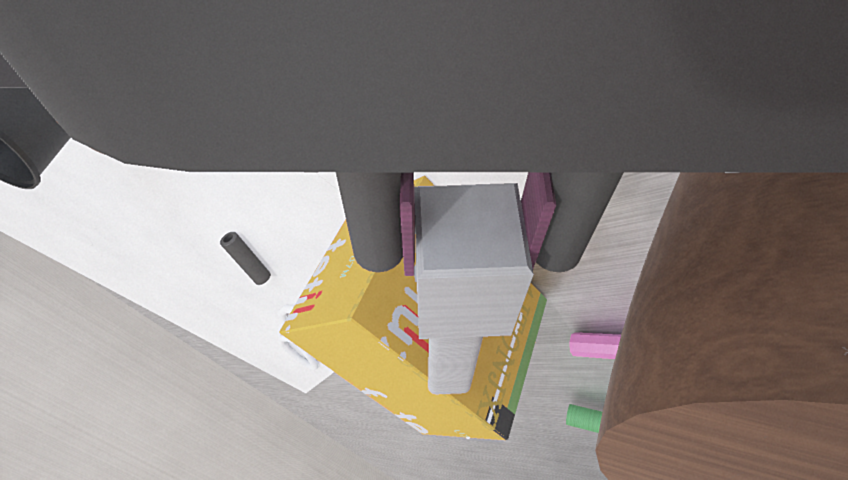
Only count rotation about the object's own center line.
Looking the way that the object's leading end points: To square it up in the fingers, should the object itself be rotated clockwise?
yes
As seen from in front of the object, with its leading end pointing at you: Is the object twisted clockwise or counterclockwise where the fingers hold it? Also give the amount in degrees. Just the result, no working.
3° clockwise
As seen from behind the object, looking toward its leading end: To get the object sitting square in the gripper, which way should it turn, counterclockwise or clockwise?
clockwise
